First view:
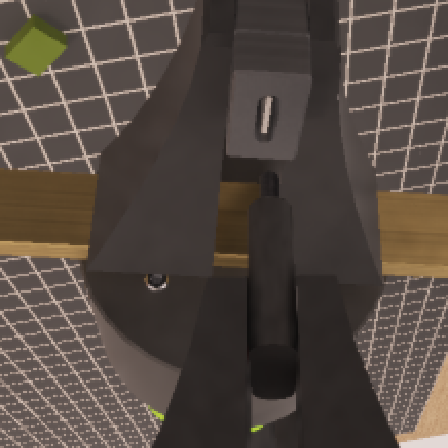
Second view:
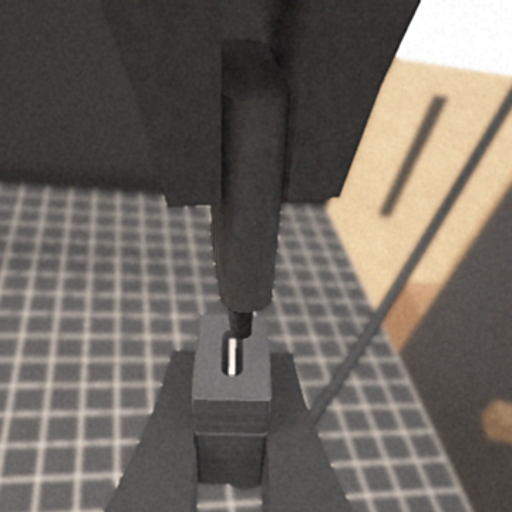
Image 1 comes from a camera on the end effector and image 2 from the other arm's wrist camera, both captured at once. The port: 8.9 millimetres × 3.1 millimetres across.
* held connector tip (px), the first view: (269, 190)
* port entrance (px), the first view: (266, 119)
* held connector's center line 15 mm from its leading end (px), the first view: (271, 283)
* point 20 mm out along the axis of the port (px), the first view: (268, 234)
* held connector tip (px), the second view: (238, 316)
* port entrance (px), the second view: (232, 352)
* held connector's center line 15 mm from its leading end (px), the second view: (241, 204)
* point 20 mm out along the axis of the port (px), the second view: (234, 229)
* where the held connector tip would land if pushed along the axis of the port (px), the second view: (236, 369)
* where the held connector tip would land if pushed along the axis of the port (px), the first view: (268, 136)
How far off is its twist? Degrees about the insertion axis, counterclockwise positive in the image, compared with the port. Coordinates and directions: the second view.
+7.4
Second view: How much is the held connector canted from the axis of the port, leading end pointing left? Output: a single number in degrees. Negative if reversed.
0.0
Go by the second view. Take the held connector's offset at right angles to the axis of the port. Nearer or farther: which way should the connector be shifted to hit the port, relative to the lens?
Farther
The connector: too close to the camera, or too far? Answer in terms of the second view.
Too close
